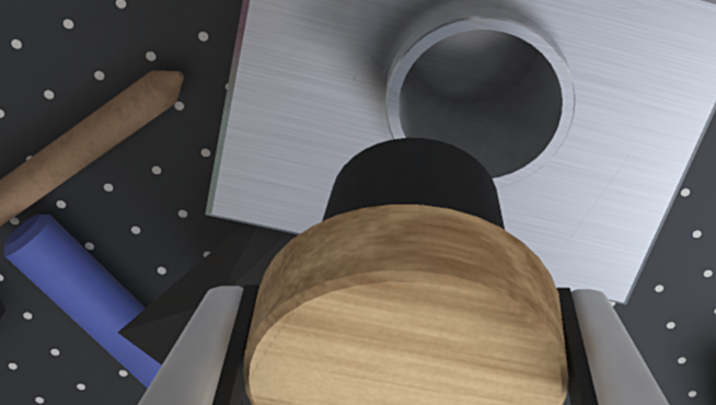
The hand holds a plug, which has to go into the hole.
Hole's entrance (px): [480, 107]
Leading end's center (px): [414, 204]
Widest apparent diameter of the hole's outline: 164 px
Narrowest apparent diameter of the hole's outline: 149 px
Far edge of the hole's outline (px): [484, 179]
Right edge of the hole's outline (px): [562, 102]
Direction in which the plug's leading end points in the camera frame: [0.01, -0.65, 0.76]
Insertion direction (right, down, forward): [-0.03, -0.50, 0.86]
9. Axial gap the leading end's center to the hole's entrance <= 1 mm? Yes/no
No
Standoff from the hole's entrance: 33.0 mm
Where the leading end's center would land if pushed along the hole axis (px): [415, 121]
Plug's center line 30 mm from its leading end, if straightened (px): [414, 311]
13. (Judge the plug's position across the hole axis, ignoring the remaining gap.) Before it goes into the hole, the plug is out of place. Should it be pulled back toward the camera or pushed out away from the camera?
Pulled back
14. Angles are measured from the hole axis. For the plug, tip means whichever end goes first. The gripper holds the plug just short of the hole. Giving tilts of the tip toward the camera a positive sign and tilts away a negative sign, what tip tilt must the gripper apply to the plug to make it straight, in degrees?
-10°
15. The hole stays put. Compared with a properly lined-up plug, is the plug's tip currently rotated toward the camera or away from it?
The tip is rotated 10° toward the camera.
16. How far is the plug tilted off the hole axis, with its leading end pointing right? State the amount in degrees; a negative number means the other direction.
+3
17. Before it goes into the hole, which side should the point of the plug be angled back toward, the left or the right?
It should be angled back toward the left.
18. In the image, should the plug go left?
No
